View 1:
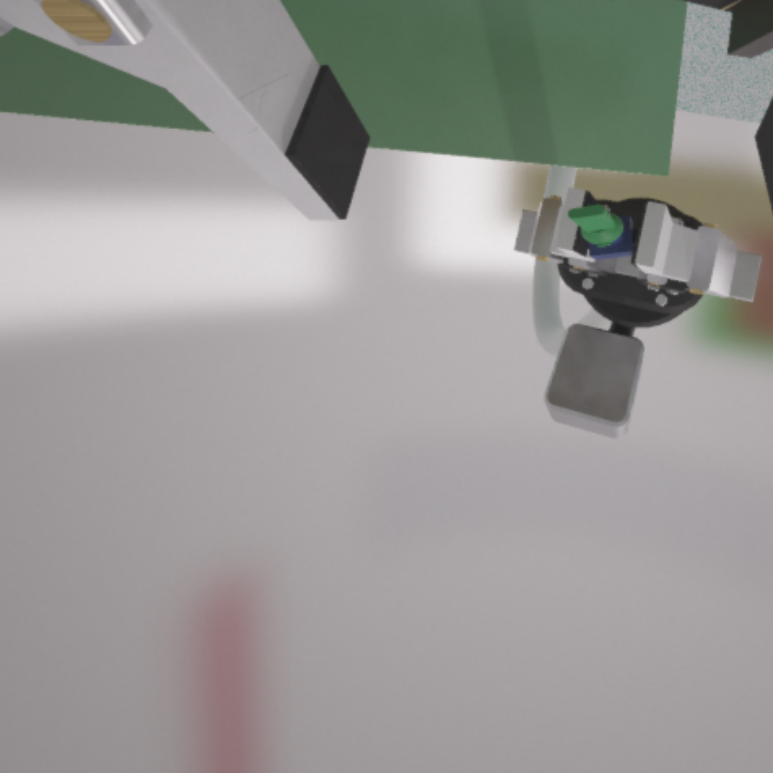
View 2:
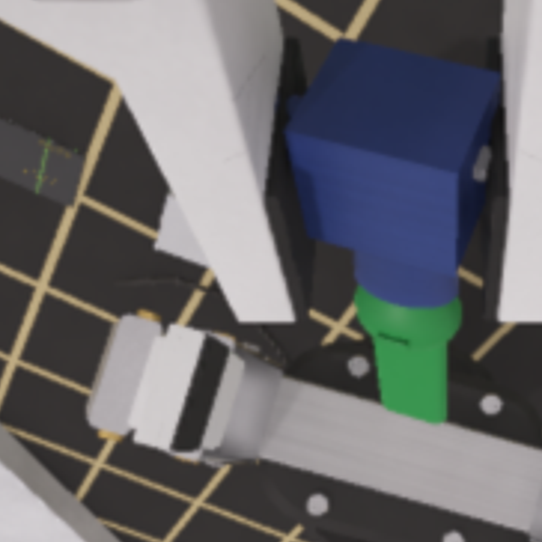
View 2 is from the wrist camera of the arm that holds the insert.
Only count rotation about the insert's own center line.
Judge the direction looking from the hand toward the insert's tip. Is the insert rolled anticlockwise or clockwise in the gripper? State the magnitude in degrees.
Clockwise, 19°
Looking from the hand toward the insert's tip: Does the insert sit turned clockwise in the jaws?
Yes
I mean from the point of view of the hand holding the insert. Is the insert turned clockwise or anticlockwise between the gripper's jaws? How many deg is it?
Clockwise, 19°
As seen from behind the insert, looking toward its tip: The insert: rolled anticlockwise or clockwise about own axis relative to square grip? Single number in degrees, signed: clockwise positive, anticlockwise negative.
19
